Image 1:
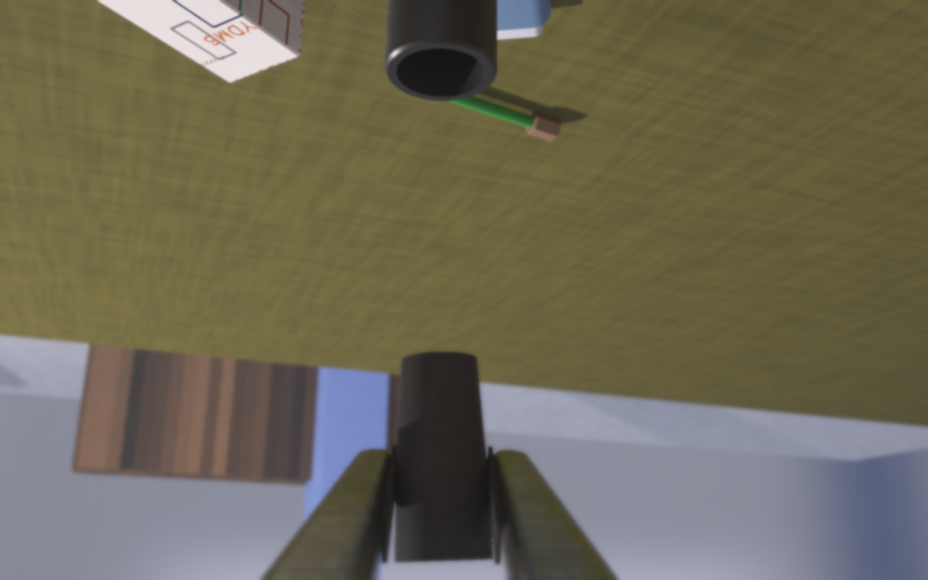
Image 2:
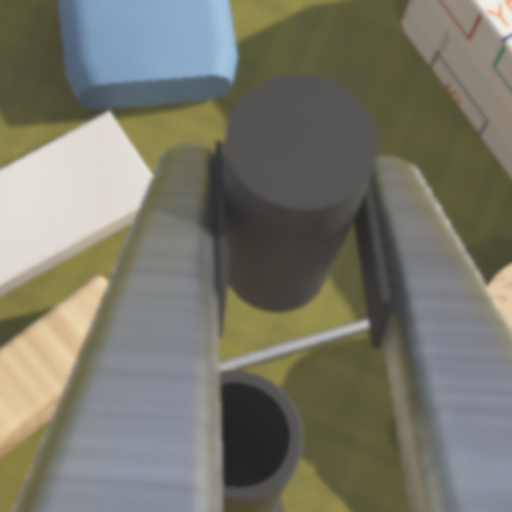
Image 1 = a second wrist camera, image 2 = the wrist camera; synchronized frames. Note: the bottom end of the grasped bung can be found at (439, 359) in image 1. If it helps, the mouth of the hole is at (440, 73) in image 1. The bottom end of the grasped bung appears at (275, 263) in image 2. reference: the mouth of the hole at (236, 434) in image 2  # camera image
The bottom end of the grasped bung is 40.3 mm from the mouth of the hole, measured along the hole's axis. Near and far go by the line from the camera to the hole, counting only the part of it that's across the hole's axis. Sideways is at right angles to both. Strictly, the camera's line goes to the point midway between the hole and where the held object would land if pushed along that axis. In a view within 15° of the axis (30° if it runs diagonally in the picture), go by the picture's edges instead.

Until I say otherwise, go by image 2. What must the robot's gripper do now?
Swing the grasped bung's tail end 3° right, pivoting on its tip. Shift the grasped bung 3 mm right and 6 mm closer to the camera. Then guide it straight in.
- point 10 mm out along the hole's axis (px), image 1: (439, 136)
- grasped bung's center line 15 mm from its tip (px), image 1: (441, 471)
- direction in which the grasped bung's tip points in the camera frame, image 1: [-0.03, -0.96, 0.28]
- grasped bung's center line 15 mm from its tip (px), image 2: (289, 197)
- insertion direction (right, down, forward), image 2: [-0.03, 0.42, 0.91]
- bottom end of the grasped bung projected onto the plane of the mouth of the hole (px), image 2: (233, 380)
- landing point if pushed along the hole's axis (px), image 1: (444, 97)
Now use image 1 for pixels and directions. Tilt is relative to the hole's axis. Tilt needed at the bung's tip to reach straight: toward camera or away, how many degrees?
Away, 2°
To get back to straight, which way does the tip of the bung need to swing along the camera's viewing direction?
Away from the camera
